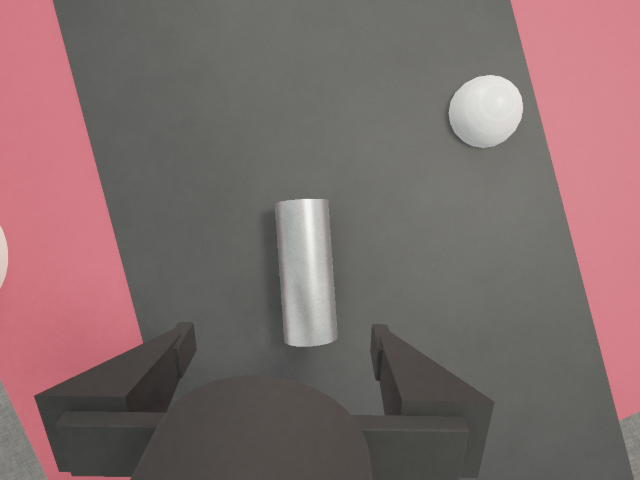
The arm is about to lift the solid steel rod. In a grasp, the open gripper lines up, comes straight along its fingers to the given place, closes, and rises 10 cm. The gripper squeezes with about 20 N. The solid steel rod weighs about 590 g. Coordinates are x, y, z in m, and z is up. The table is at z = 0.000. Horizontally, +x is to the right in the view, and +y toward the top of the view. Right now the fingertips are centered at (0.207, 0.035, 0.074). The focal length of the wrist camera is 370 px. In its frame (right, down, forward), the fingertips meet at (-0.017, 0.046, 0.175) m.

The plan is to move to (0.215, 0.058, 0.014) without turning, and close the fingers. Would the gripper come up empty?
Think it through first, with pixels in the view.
Open fingertips: (240, 274) and (370, 276)
Their height above the table: 0.014 m
Way in: clear.
The fingers overlap it by 0.023 m from their tips.
Width at the pads: 0.034 m
Once gripped, the pads press on it about 5° from head-on.
Weight: about 590 g
Center of mass: (306, 270)
The pads can hold that.
Answer: No

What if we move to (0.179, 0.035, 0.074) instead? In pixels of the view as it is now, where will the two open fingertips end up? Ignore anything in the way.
(136, 336) and (311, 338)

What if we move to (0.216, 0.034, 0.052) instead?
(226, 327) and (382, 329)

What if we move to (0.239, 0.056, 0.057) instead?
(268, 286) and (428, 288)
